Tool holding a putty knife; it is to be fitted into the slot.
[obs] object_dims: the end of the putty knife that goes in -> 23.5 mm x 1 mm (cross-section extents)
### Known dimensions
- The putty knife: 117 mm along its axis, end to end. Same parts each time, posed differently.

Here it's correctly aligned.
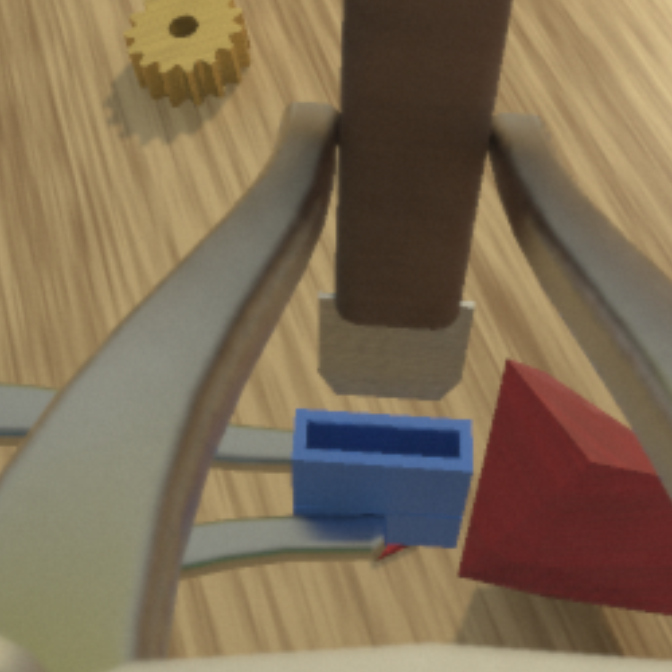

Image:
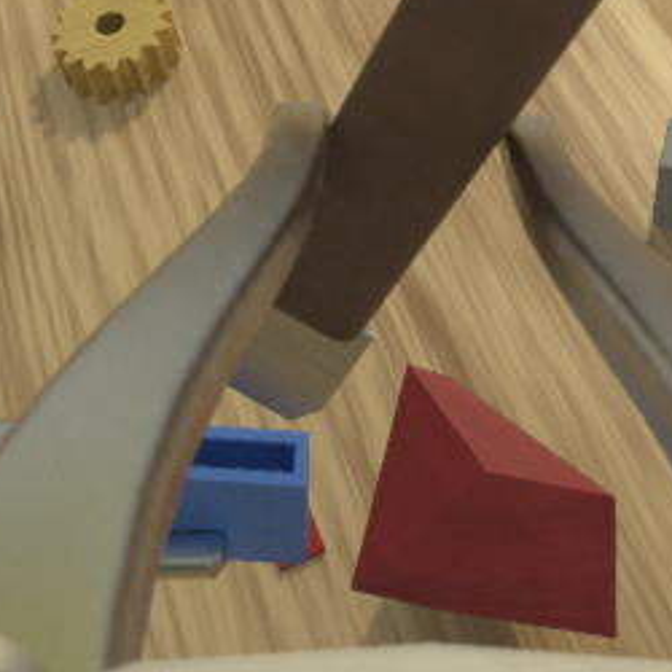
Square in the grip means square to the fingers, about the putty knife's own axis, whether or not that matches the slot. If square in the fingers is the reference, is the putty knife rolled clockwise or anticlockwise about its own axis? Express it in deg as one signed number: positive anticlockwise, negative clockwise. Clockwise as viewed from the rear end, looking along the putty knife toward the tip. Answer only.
-18
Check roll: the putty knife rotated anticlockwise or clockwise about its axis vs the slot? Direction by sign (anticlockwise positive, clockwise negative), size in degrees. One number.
-18
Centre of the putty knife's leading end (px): (244, 394)

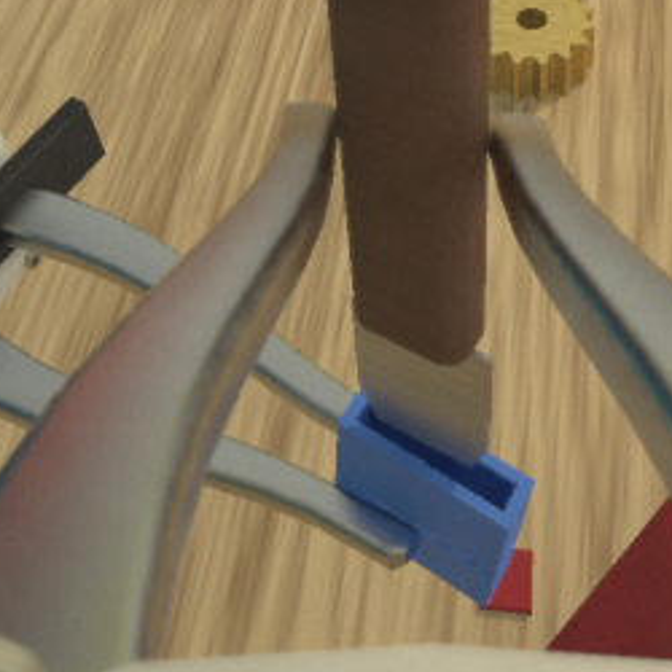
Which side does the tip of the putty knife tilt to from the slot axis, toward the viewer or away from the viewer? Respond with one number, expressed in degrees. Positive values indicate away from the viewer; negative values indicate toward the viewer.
-5
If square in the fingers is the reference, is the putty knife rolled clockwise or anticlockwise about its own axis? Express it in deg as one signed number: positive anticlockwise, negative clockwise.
-29
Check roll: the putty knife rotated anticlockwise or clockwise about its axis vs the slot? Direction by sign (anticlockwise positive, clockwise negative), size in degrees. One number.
+1
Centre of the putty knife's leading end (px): (423, 441)

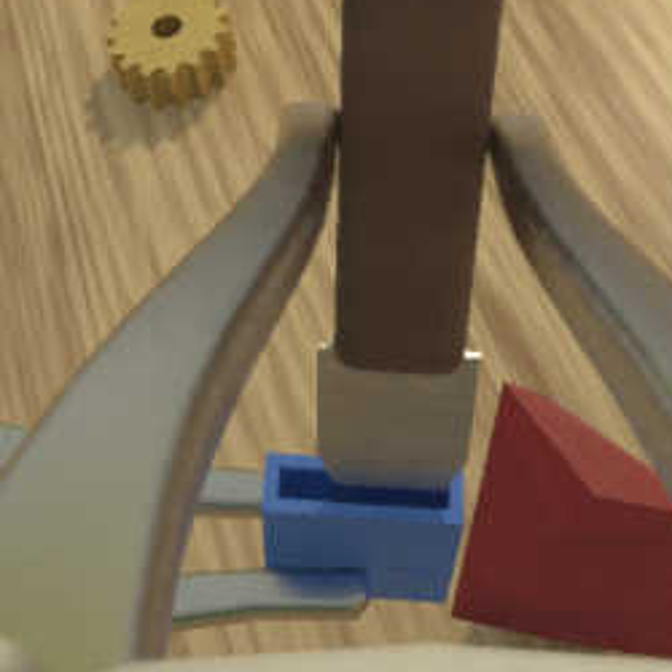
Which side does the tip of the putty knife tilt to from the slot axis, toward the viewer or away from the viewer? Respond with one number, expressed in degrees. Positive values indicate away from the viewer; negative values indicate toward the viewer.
-13
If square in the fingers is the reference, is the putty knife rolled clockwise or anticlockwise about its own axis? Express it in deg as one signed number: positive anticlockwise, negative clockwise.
0
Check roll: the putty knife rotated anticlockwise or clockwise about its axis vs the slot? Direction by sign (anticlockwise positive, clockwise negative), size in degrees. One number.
0
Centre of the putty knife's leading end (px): (389, 486)

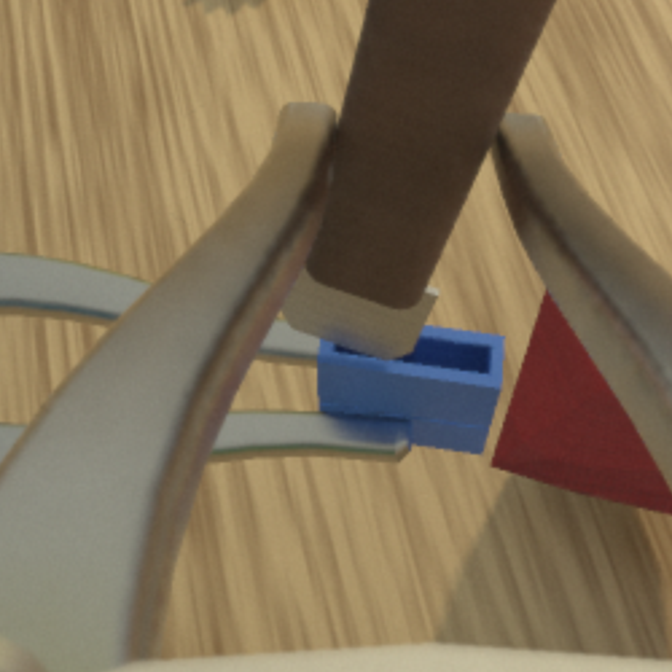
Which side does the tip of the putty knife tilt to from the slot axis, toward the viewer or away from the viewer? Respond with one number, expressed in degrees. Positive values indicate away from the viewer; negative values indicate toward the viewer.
0
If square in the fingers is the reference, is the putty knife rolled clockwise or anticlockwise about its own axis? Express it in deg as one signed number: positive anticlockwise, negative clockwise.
-13
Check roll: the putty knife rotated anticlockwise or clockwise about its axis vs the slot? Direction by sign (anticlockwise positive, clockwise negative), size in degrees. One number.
-8
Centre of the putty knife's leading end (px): (339, 343)

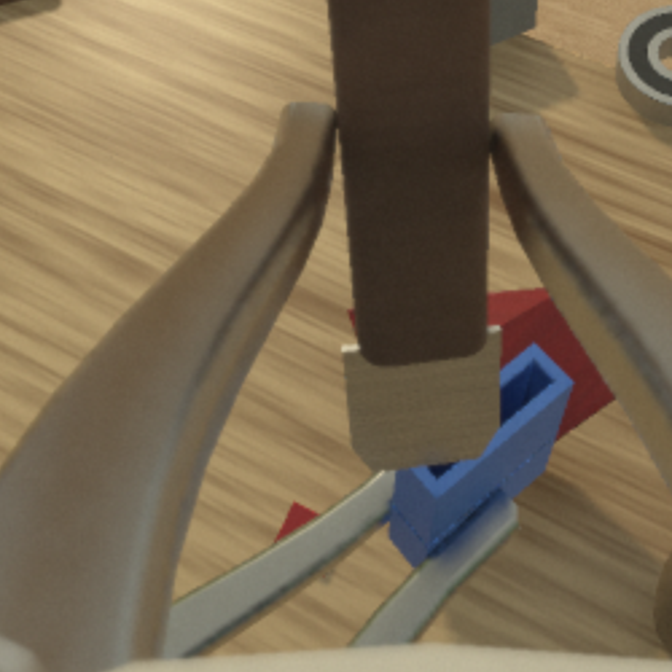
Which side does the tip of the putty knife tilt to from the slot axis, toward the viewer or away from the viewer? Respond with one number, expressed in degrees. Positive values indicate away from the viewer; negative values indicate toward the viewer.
-8
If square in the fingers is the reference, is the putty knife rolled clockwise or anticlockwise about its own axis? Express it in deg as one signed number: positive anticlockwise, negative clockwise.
+10
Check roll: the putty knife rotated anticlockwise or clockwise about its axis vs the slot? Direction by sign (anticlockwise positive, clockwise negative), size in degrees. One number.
-32
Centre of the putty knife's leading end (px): (426, 464)

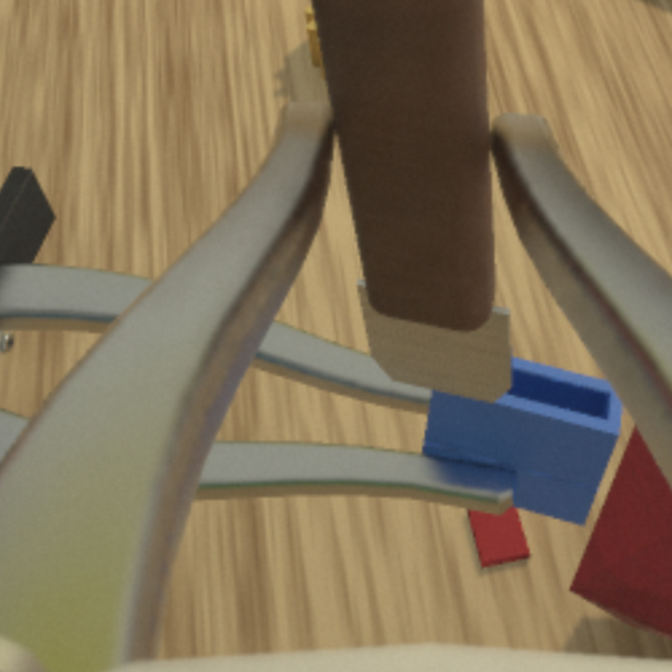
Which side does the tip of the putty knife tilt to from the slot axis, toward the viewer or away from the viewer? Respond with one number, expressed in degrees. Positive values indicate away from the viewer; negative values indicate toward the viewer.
+5
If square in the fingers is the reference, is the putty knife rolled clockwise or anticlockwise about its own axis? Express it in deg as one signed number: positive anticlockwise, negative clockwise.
-13
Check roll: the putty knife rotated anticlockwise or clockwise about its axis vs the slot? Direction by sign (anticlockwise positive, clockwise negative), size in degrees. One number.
-1
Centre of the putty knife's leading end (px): (443, 390)

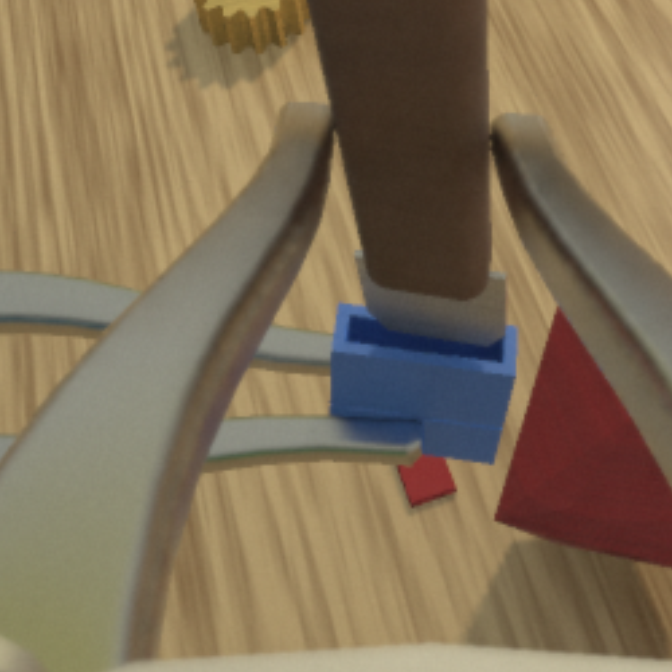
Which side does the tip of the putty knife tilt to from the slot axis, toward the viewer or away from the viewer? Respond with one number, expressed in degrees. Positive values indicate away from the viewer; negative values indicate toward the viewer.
+10
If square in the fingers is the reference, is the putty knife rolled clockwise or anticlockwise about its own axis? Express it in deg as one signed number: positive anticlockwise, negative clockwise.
-8
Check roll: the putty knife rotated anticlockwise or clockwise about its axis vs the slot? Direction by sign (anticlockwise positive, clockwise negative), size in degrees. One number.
-4
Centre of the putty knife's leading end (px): (437, 336)
